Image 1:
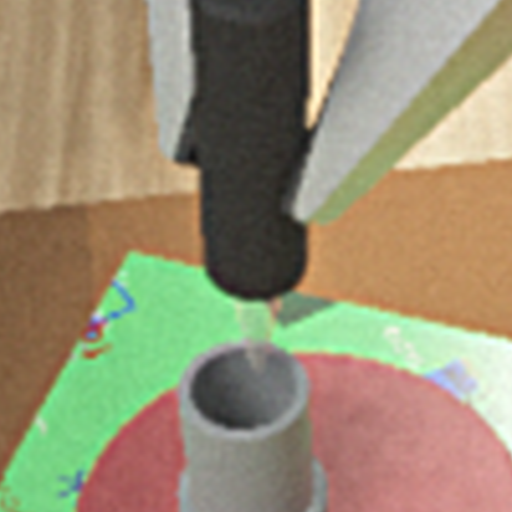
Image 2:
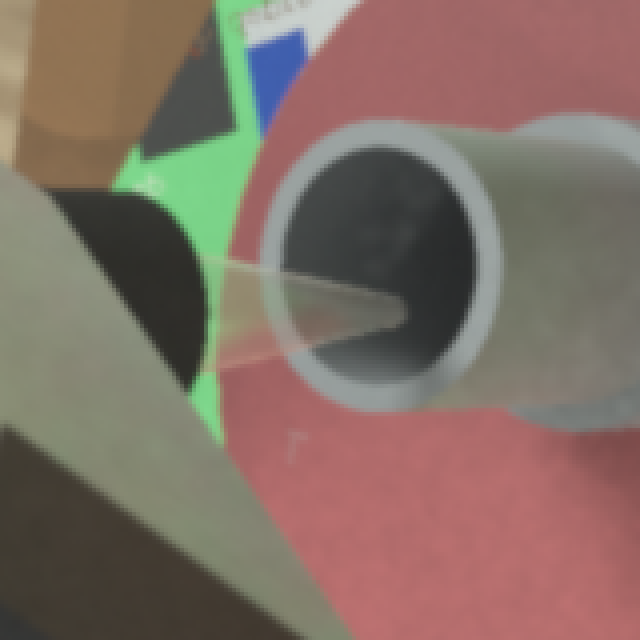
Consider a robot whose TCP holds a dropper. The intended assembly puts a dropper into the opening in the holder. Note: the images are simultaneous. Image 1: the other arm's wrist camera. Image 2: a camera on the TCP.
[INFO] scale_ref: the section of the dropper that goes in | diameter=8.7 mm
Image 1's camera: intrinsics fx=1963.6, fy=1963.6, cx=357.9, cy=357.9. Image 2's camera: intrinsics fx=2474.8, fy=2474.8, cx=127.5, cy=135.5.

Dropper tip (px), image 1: (258, 366)
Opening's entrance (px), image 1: (243, 388)
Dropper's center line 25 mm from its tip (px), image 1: (255, 258)
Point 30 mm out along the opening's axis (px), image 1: (230, 244)
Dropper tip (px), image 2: (395, 311)
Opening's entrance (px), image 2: (376, 265)
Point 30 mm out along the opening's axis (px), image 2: (68, 255)
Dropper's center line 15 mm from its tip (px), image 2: (234, 313)
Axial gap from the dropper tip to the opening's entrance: 1.2 mm
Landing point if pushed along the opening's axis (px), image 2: (406, 311)
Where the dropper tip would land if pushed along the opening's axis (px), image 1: (258, 371)
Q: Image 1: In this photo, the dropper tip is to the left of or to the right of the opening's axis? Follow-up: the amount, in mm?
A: 2.4 mm right
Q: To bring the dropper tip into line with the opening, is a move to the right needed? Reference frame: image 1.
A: No
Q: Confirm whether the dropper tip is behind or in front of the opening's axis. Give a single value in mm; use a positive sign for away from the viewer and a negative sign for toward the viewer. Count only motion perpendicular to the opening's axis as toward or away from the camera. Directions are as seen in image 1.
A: 2.9
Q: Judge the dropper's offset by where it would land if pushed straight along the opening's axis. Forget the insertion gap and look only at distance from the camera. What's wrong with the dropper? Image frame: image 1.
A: Too far from the camera.
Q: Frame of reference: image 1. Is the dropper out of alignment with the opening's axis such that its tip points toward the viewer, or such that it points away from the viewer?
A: Away
